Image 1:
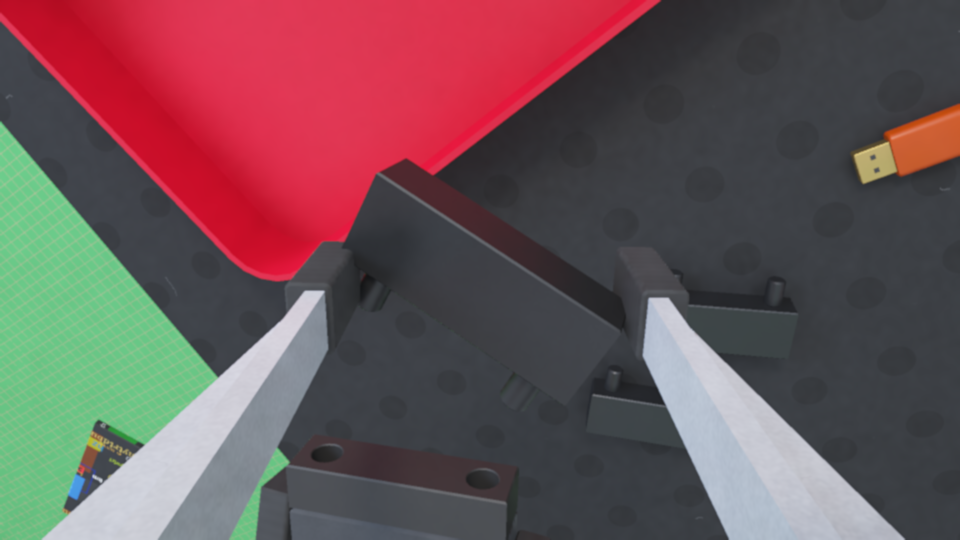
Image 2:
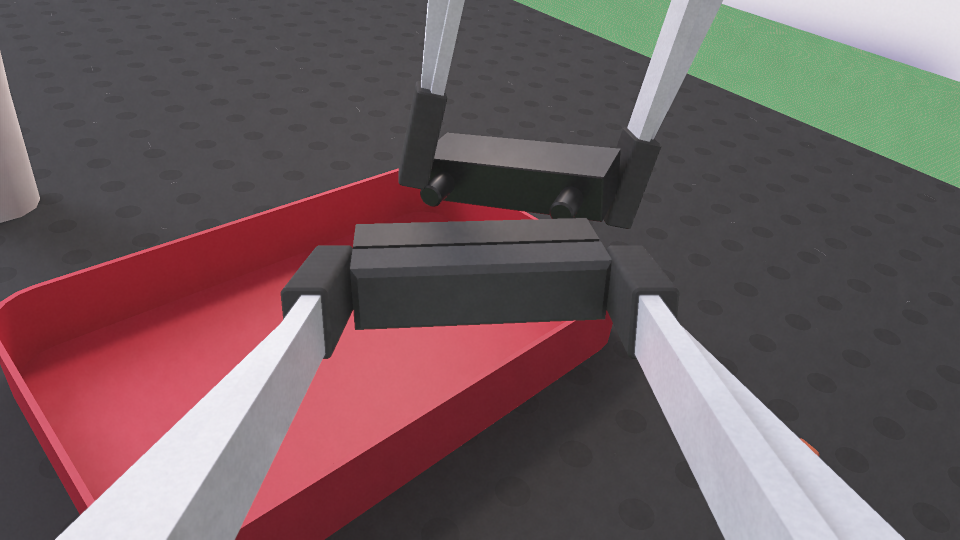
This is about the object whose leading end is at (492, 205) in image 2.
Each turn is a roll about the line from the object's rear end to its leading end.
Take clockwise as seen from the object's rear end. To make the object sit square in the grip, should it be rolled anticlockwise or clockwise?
Anticlockwise
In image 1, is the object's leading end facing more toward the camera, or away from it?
Away
